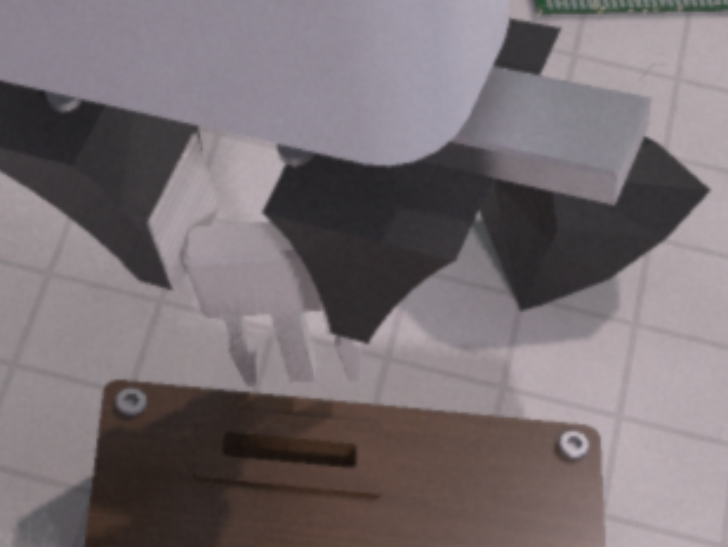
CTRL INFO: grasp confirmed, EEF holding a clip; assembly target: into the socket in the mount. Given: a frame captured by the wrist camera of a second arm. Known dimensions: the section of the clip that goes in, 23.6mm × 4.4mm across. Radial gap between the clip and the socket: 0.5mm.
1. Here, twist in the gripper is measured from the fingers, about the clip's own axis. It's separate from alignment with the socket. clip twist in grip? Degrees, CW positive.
-21°

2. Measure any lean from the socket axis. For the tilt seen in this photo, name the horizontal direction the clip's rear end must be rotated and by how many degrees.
Right, 14°

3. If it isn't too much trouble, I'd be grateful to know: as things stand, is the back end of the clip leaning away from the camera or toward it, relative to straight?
Toward

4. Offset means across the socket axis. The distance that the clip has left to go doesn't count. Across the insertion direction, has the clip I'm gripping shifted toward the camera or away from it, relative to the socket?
It has shifted away from the camera.
